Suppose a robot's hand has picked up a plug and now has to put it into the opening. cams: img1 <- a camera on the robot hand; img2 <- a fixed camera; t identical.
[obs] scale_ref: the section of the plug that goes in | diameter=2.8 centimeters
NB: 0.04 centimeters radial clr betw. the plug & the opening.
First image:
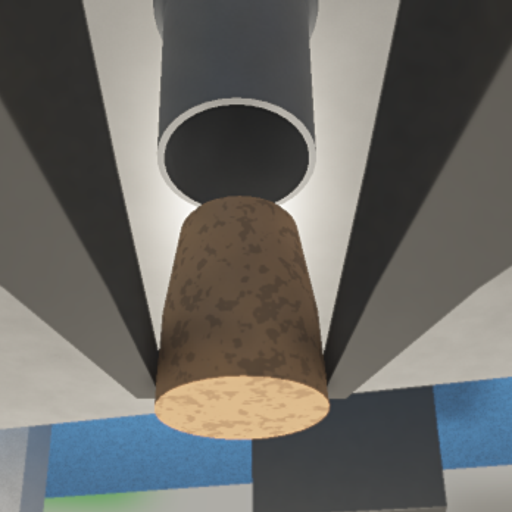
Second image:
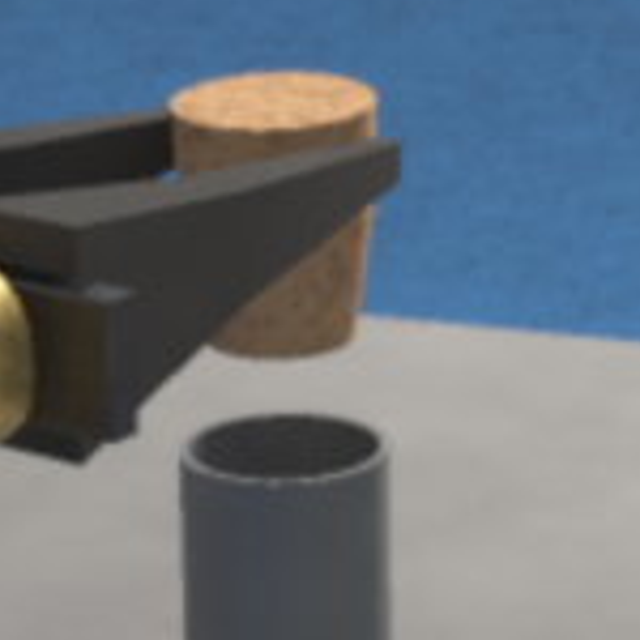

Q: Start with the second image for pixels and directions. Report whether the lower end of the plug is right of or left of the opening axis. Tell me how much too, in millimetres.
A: 0 mm
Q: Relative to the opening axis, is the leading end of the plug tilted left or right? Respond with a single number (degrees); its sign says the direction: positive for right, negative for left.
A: 0
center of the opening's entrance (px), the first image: (236, 163)
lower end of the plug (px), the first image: (239, 236)
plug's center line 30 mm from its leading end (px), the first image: (241, 380)
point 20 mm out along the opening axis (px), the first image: (237, 248)
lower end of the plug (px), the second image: (279, 336)
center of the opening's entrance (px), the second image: (284, 446)
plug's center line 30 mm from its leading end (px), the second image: (274, 139)
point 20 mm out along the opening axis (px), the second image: (281, 318)
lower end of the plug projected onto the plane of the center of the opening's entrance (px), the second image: (282, 445)
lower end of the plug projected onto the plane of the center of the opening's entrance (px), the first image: (238, 163)
